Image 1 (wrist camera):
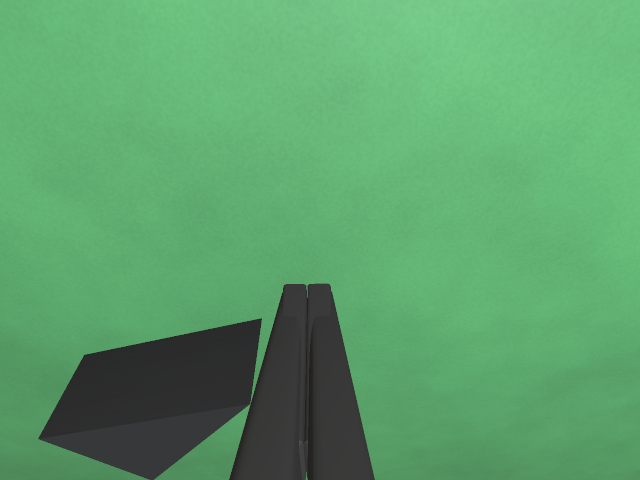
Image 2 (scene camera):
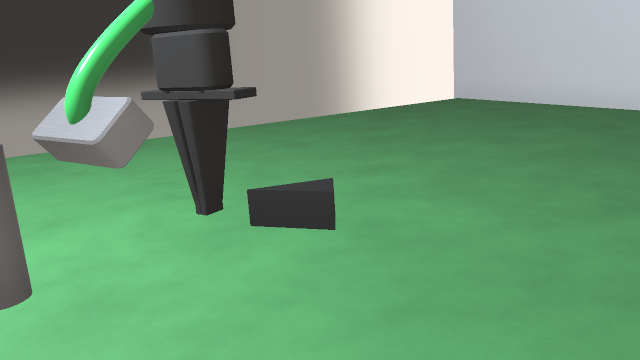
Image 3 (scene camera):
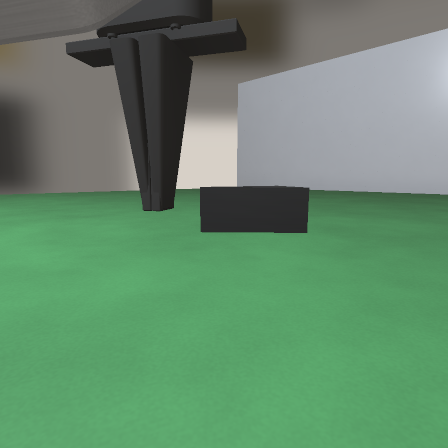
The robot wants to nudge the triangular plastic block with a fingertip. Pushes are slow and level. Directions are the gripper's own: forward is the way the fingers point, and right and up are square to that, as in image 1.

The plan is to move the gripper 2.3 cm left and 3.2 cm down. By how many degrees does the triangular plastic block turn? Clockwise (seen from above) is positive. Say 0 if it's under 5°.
20

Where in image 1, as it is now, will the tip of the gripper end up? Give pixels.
[235, 379]

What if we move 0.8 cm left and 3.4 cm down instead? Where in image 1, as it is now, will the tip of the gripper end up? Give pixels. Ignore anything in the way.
[284, 382]
